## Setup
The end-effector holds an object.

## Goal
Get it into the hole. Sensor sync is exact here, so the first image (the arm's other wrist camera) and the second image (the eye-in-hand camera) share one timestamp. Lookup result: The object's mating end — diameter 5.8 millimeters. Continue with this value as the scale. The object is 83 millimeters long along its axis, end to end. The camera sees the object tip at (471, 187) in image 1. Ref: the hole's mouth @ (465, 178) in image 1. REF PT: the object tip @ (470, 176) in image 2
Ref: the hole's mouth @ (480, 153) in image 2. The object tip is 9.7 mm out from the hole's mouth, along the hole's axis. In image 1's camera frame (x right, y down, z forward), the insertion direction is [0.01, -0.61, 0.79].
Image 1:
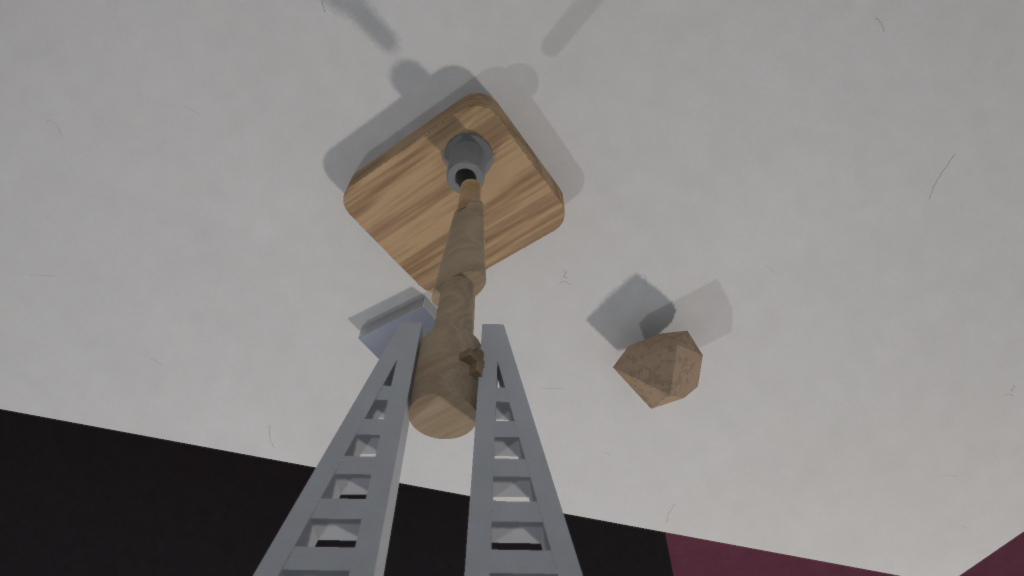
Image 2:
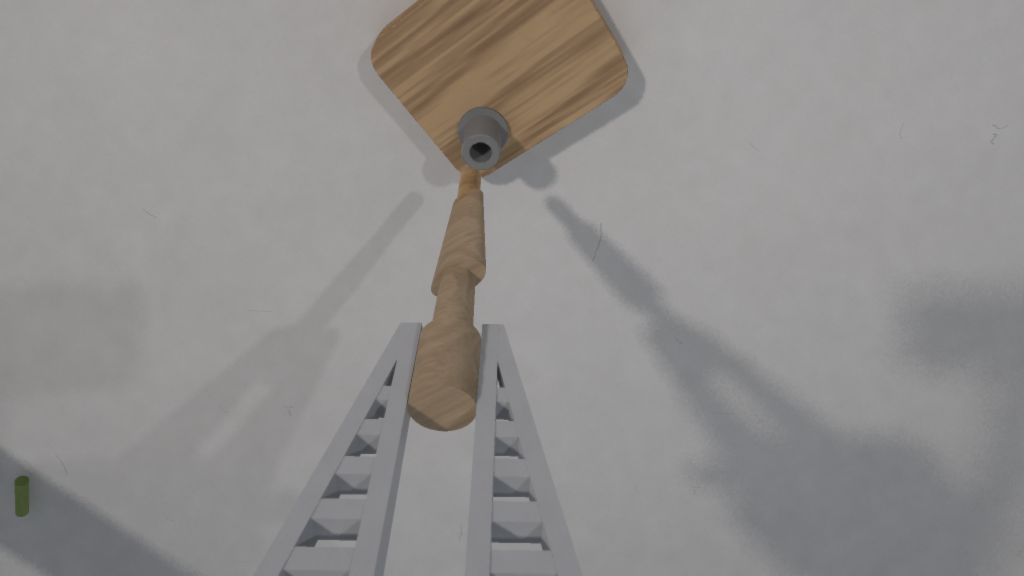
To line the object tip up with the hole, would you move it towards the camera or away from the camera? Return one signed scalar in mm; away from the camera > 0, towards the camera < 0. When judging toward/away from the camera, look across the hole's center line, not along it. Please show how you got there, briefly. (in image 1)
Image 1: tip at (471, 187), hole at (465, 178)
Image 2: tip at (470, 176), hole at (480, 153)
Let g be the gap along the axis, d the offset away from image 1's camera, and s the offset to the right in image 1
s ≈ 2.0 mm
In image 1 it looks 2.2 mm out along the axis: 0.47 g + 0.88 d - 0.01 s = 2.2
In image 2 it looks 6.6 mm out along the axis: 0.45 g - 0.89 d - 0.03 s = 6.6
Solving: g = 9.6 mm, d = -2.6 mm
Answer: +2.6

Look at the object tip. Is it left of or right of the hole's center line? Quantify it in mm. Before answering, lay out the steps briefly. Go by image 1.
Tip at (471, 187), hole at (465, 178)
Gap along the axis ≈ 9.7 mm
Pushed straight in, it lands at (473, 171)
Its miss has a component of 6.8 px right
Scale that way ≈ 3.42 px/mm
Offset = 6.8 / 3.42 = 2.0 mm
Answer: Right, 2.0 mm
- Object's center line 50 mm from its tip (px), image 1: (457, 299)
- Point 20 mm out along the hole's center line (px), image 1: (460, 213)
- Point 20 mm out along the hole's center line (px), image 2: (477, 188)
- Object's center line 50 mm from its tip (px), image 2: (456, 289)
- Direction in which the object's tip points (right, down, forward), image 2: [0.01, -0.62, 0.78]
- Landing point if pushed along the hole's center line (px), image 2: (472, 160)

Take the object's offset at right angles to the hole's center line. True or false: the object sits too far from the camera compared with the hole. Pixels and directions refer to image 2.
True

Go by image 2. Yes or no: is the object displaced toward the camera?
No
